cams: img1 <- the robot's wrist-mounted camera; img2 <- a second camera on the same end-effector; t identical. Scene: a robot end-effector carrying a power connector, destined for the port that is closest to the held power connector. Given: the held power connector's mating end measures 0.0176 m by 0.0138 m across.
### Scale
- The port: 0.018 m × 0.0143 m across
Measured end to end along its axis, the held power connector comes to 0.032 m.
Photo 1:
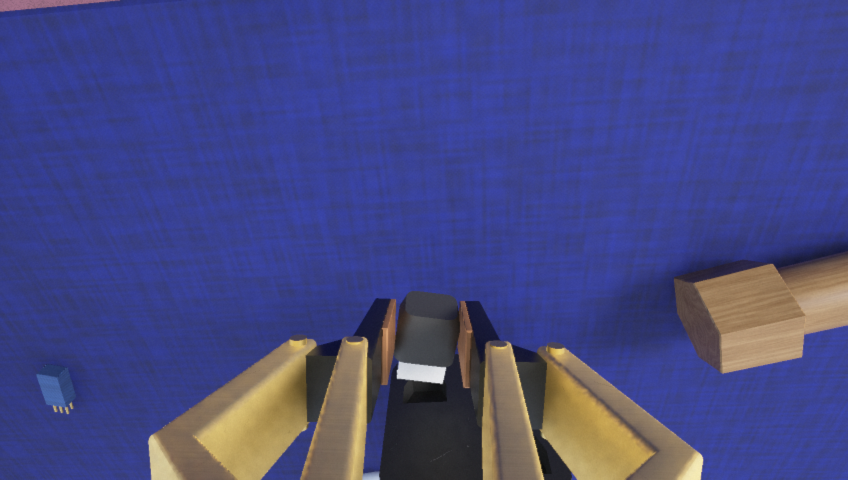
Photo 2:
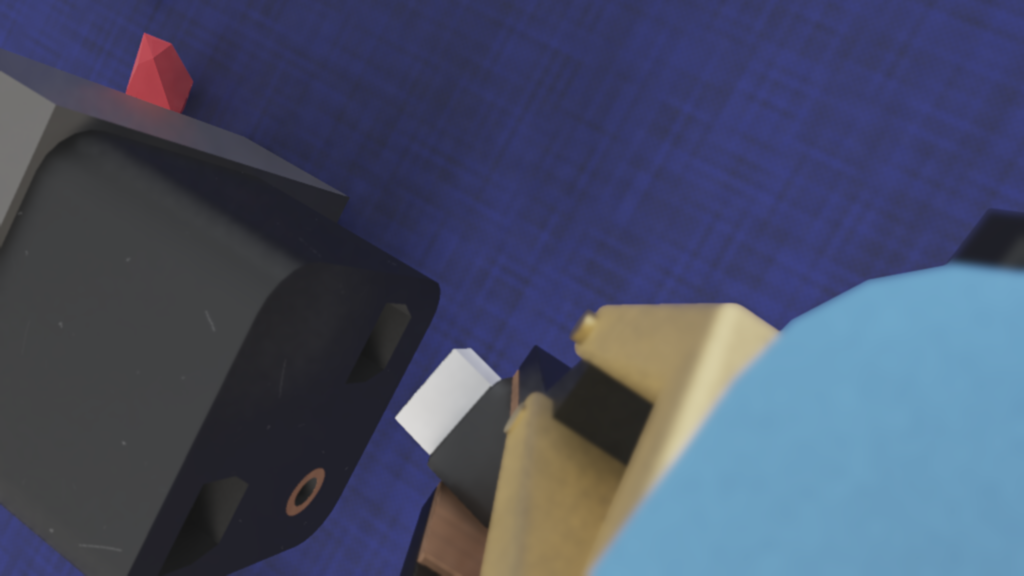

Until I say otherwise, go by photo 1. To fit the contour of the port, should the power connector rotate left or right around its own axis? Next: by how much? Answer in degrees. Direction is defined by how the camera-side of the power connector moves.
0°

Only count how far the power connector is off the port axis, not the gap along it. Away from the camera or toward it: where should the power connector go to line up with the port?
Away from it

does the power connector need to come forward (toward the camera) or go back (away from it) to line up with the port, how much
back, 2.8 mm

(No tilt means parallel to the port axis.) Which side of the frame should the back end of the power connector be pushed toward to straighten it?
Left

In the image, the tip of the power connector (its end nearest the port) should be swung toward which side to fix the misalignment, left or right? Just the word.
right

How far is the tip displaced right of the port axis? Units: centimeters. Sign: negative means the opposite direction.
-0.07

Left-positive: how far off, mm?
0.7 mm

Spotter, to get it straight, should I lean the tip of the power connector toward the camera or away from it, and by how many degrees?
Toward the camera, 2°

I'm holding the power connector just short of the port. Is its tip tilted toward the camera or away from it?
Away from the camera.
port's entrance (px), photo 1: (425, 388)
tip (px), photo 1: (420, 367)
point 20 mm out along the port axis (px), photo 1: (420, 353)
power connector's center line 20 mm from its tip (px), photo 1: (427, 329)
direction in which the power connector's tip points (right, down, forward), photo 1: [-0.13, 0.85, 0.50]
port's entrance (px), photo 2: (382, 343)
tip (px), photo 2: (438, 381)
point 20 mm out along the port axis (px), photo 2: (462, 394)
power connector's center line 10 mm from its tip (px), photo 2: (474, 417)
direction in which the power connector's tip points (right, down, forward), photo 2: [-0.70, -0.66, 0.27]
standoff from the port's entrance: 1.53 cm
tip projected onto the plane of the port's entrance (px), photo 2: (376, 342)
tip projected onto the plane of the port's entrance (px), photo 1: (424, 393)

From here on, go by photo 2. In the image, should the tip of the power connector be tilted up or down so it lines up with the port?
down

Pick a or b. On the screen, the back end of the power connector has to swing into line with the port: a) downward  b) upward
b
